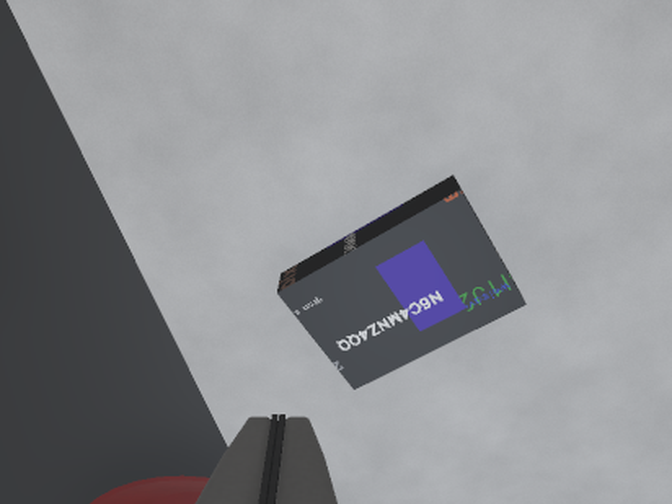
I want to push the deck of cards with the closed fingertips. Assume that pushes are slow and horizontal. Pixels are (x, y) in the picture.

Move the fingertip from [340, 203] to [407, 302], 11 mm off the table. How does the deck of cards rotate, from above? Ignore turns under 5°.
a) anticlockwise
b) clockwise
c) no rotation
c
